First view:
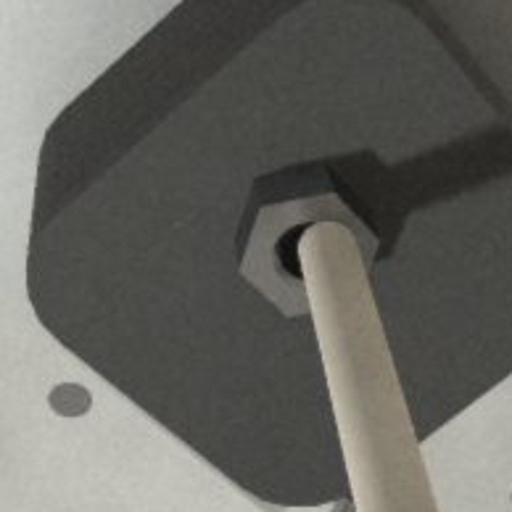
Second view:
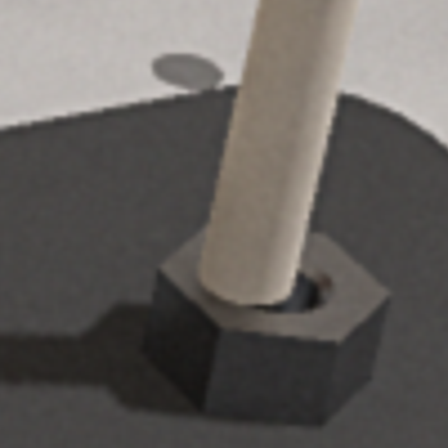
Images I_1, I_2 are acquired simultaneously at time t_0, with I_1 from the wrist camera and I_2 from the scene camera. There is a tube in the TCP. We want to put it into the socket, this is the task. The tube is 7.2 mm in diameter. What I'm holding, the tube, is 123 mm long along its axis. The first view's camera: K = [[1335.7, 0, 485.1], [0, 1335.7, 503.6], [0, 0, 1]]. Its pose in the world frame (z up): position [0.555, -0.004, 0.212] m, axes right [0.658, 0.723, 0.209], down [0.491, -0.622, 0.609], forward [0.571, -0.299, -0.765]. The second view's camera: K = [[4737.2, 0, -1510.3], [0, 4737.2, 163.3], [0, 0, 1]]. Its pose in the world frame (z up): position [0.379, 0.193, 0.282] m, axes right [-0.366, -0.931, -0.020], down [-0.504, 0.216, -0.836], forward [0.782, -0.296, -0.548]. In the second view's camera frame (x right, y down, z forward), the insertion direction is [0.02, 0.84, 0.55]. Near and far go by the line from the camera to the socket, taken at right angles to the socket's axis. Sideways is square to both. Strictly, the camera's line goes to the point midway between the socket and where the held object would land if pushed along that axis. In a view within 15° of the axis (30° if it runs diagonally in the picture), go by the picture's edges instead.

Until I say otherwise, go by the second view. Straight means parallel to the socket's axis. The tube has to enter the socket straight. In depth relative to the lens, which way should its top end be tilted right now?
Away from the lens

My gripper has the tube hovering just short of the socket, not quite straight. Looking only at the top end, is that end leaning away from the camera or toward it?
Toward the camera.

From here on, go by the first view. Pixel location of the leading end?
(327, 248)

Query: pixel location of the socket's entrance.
(310, 256)

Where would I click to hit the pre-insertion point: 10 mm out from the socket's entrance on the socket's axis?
(319, 296)

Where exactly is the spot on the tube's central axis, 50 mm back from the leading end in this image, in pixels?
(388, 476)

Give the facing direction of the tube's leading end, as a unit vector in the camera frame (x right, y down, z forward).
[-0.21, -0.58, 0.79]

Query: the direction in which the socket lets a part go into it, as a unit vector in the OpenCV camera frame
[-0.21, -0.61, 0.76]

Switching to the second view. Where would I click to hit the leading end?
(245, 278)

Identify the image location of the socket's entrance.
(274, 280)

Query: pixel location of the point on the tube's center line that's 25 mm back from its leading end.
(304, 19)

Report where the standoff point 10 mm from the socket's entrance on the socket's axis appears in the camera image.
(297, 176)

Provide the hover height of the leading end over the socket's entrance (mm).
0.3 mm

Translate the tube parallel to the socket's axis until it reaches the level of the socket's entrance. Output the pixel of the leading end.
(244, 281)

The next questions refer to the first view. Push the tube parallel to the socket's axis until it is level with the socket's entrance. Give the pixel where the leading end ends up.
(327, 247)

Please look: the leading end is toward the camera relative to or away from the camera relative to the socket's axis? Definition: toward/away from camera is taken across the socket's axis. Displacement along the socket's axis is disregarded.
Toward

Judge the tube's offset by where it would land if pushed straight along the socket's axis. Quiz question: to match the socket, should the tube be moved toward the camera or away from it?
Away from it
